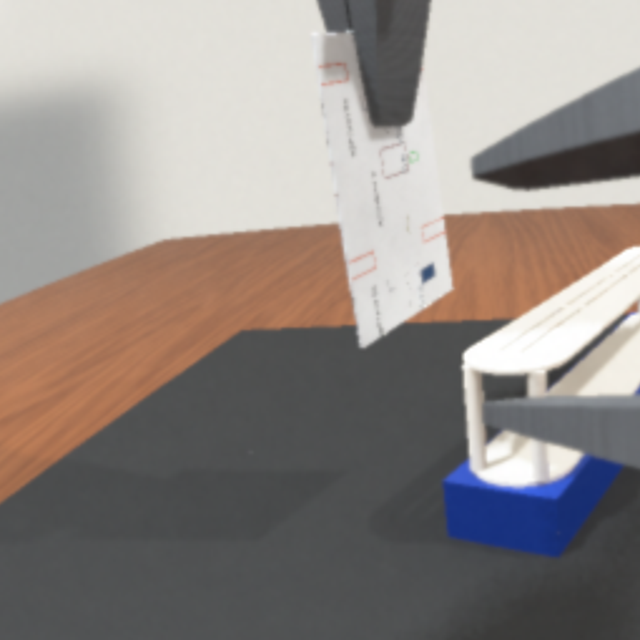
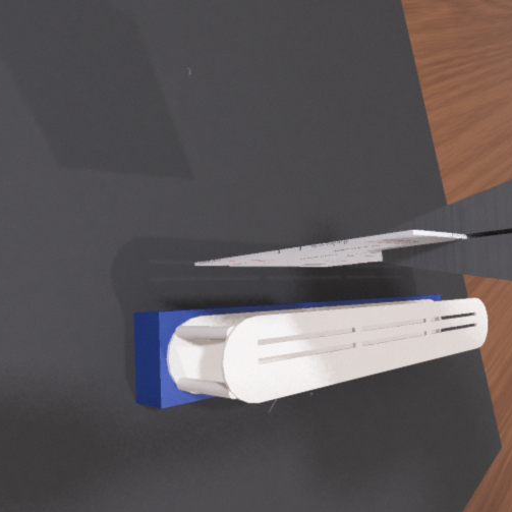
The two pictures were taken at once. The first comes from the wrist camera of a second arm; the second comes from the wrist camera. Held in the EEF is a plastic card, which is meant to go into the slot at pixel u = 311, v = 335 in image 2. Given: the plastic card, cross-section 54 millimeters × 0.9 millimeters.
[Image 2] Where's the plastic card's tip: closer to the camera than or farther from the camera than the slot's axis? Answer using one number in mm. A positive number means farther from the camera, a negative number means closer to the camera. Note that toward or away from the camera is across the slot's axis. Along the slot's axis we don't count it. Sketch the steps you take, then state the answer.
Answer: Image 2: tip at (267, 264), slot at (311, 335)
Image 1: tip at (410, 316), slot at (533, 327)
Let g be the gap along the axis, d the offset away from image 2's camera, and s the offset downward in image 2
s ≈ -26.8 mm
In image 2 it looks -16.3 mm out along the axis: 0.71 g + 0.7 d + 0.06 s = -16.3
In image 1 it looks 5.3 mm out along the axis: 0.97 g + 0.23 d - 0.11 s = 5.3
Solving: g = 9.7 mm, d = -30.9 mm
=> -30.9

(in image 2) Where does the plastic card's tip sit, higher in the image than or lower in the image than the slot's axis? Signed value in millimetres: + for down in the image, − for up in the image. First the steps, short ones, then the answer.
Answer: Tip at (267, 264), slot at (311, 335)
Gap along the axis ≈ 10.1 mm
Pushed straight in, it lands at (248, 266)
Its miss has a component of 70.2 px up in the image
Scale that way ≈ 2.62 px/mm
Offset = 70.2 / 2.62 = 26.8 mm
=> -26.8

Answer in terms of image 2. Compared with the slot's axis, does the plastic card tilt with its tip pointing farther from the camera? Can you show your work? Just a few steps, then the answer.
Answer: If it were straight, the plastic card would be seen about 41° from end-on
It's seen about 36° from end-on
Its back end leans 41 - 36 = 5° closer to the camera, so its tip points farther from the camera
=> Yes
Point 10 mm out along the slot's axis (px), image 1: (532, 297)
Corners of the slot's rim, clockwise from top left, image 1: (495, 351), (560, 307), (565, 307), (502, 351)
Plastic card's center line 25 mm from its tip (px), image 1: (399, 236)
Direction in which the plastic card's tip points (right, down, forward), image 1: [0.13, 0.94, 0.32]
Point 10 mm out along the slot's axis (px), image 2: (329, 336)
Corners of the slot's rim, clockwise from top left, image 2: (257, 339), (354, 327), (354, 332), (258, 345)
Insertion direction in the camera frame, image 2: [-0.77, 0.06, 0.63]
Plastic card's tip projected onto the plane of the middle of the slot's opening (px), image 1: (413, 348)

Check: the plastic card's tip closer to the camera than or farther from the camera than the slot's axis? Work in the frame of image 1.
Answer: Closer
